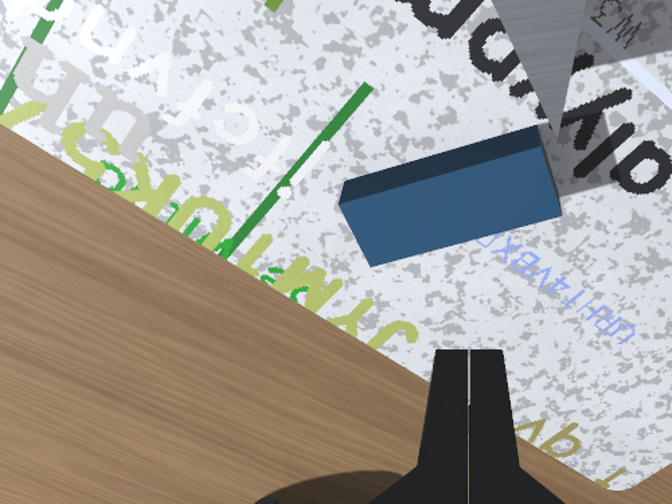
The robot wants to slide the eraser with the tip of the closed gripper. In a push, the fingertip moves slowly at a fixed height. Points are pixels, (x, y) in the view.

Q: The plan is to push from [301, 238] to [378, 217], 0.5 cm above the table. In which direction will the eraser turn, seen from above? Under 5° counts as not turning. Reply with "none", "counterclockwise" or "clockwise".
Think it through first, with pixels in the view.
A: In the view, it goes mostly right.
The center of mass is at [451, 198].
The push's line passes through the center of mass.
Pushing right, through the center of mass, slides it with almost no turn.
Answer: none
